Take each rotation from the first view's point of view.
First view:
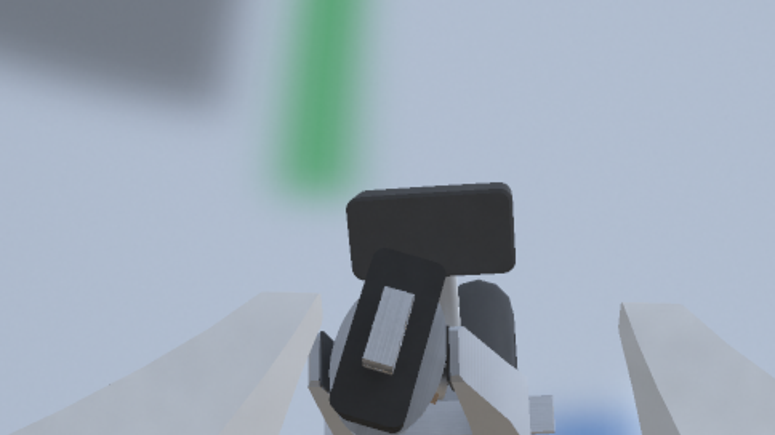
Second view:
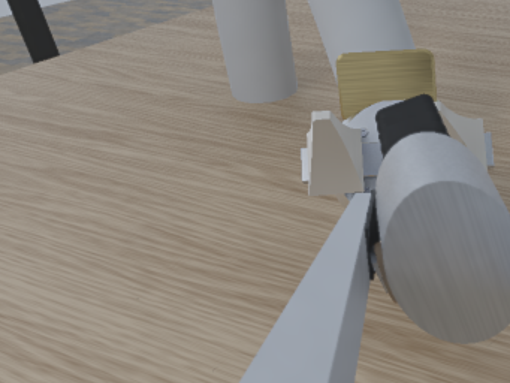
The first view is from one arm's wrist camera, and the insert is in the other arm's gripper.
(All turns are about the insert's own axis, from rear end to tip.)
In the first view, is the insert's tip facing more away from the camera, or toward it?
toward
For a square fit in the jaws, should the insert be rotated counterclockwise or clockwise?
counterclockwise
